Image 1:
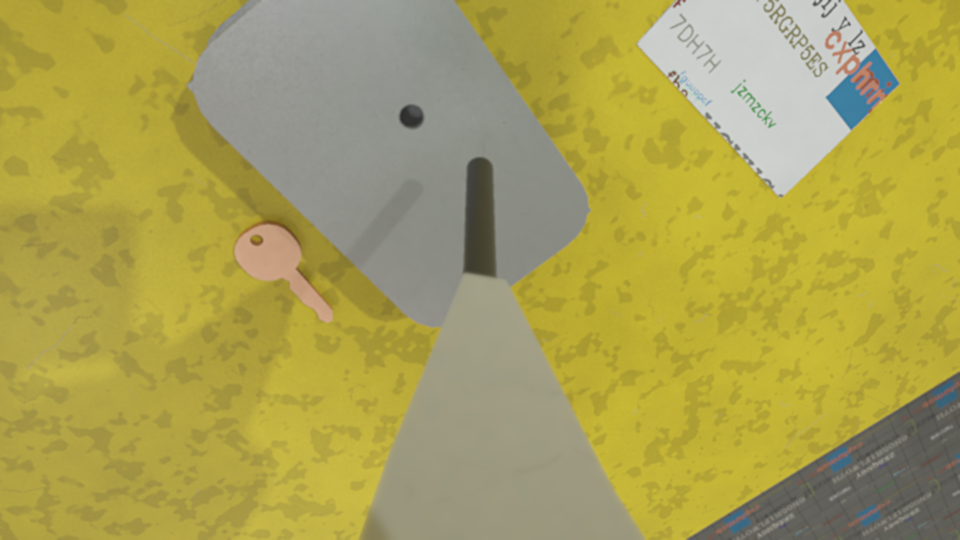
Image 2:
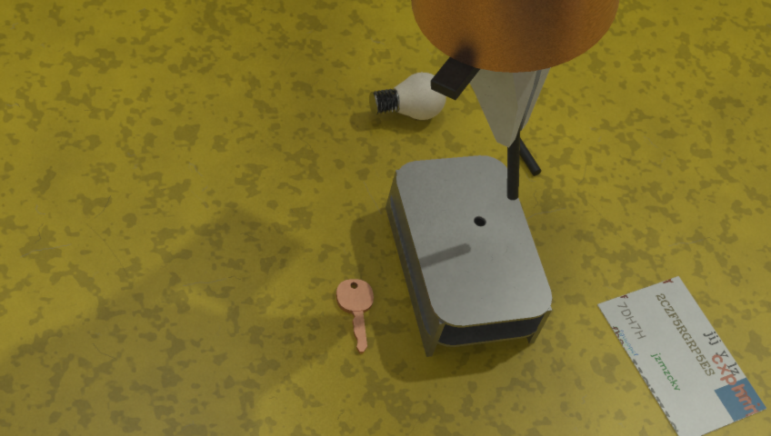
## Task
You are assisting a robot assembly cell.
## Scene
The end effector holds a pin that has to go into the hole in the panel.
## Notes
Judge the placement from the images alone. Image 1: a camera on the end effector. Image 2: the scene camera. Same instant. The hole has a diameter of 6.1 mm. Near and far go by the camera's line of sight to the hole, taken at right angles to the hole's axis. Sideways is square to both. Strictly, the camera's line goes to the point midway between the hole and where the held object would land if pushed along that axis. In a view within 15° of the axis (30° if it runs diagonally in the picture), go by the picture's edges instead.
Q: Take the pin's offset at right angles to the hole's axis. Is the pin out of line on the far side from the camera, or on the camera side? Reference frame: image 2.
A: On the camera side, 2.4 mm.
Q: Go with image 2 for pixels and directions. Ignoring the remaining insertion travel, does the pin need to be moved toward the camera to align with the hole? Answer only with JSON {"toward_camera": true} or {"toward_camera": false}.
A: {"toward_camera": false}
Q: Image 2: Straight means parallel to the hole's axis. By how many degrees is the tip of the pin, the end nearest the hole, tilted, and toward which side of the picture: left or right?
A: 12° to the right
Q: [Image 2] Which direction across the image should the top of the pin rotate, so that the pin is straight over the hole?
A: Right
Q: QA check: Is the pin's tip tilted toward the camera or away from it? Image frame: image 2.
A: The tip is tilted 6° away from the camera.
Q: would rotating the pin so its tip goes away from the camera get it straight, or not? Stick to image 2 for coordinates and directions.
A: no
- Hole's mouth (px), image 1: (411, 117)
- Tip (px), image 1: (479, 168)
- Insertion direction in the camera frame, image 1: [-0.21, -0.49, 0.84]
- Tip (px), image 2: (512, 195)
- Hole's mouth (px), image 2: (479, 221)
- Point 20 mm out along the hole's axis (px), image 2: (488, 198)
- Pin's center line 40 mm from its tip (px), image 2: (513, 145)
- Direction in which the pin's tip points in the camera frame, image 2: [0.08, 0.55, 0.83]
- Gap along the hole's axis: 32.1 mm
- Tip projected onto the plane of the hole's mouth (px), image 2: (497, 232)
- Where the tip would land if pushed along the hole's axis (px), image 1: (452, 122)
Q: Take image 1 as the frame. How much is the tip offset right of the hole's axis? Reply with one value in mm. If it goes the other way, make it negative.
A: 8.6
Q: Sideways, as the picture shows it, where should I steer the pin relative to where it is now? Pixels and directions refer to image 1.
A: Further left
